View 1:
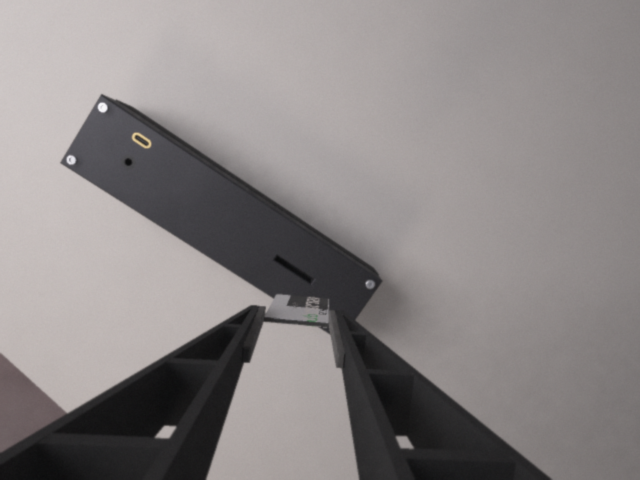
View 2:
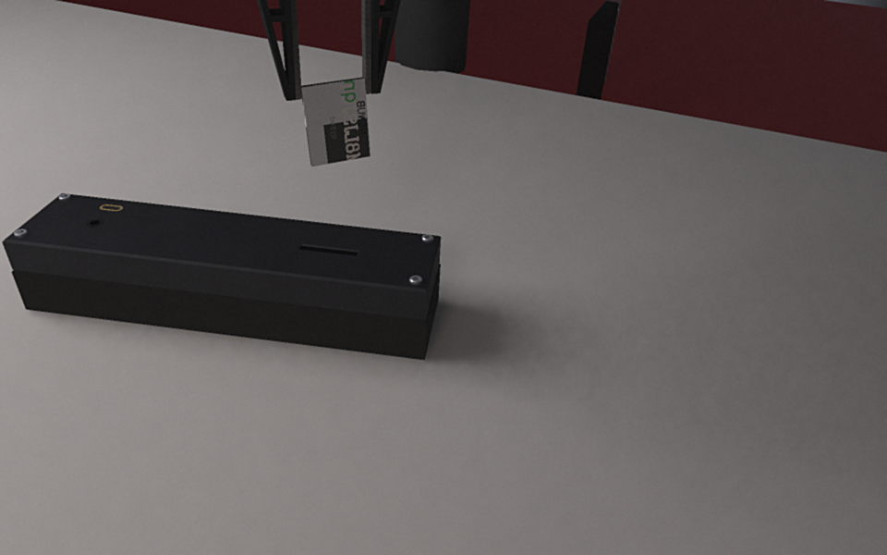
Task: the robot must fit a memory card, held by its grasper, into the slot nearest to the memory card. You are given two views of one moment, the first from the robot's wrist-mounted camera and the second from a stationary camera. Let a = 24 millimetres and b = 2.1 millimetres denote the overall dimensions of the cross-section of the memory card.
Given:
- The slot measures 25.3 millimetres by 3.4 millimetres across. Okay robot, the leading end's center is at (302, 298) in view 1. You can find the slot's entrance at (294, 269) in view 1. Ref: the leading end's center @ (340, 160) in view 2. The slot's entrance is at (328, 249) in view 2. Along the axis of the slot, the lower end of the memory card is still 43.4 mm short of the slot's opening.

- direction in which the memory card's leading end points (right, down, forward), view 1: [0.01, -0.11, 0.99]
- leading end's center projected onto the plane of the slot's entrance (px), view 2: (344, 251)
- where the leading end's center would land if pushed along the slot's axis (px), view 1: (304, 276)
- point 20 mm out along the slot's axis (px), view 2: (326, 209)
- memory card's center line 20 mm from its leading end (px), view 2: (336, 112)
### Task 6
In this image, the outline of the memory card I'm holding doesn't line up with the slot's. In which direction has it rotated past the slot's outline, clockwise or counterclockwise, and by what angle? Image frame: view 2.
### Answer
Counterclockwise, 29°.
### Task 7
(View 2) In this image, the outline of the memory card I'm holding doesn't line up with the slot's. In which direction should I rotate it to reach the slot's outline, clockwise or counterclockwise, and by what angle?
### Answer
Clockwise, 29°.
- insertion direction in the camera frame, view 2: [-0.05, 0.81, 0.58]
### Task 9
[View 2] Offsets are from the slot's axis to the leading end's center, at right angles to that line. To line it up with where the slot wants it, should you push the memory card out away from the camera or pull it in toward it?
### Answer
Push out
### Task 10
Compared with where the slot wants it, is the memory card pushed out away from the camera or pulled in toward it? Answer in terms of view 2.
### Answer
Pulled in
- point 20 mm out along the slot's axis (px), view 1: (292, 278)
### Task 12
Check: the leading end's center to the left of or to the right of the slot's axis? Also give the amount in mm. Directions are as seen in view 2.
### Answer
6.6 mm right
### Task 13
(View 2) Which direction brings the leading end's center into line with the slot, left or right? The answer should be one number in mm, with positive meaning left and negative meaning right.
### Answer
6.6
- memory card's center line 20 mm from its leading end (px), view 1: (298, 312)
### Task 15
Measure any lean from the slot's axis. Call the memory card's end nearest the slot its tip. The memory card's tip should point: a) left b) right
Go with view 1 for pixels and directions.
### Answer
a
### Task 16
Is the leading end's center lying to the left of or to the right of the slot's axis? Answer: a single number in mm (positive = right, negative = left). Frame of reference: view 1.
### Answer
5.7
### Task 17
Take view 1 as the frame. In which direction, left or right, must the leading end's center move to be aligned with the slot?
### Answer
left
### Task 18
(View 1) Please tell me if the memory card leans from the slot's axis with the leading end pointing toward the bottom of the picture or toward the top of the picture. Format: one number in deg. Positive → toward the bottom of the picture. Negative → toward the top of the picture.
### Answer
1
